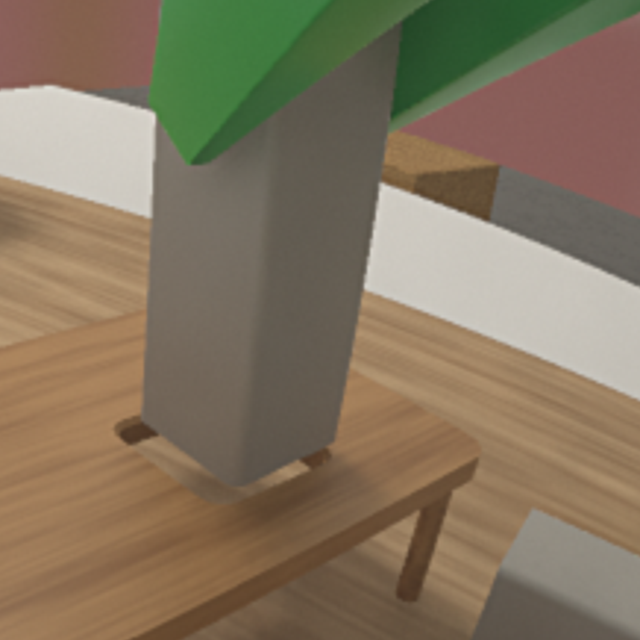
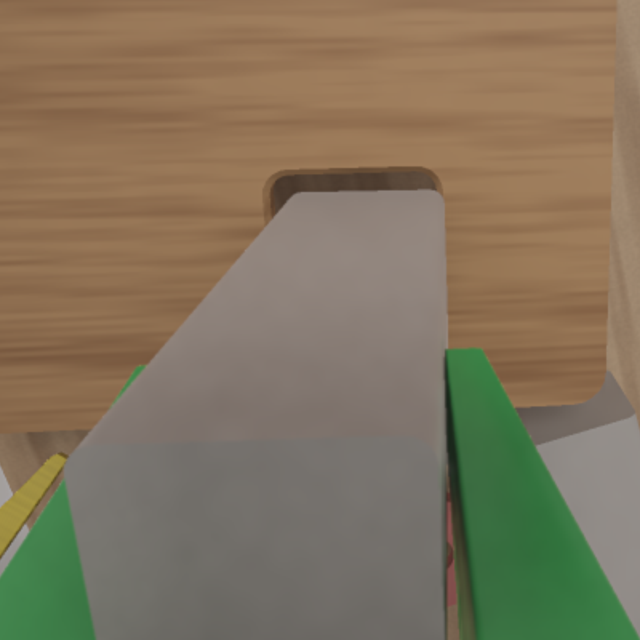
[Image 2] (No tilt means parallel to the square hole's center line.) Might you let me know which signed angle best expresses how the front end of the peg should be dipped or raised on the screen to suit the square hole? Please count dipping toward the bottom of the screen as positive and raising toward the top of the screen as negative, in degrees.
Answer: +2°
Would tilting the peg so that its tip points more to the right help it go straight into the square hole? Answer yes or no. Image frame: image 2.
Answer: no
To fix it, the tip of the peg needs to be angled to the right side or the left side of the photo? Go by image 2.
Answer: It needs to be angled to the left side.
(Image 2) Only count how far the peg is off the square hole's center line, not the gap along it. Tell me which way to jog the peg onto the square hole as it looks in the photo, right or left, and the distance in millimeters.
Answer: Left, 2 millimeters
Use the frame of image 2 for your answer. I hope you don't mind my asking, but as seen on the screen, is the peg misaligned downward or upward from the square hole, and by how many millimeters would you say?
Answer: Downward, 1 mm
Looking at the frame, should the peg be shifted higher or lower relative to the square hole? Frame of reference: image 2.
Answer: Higher
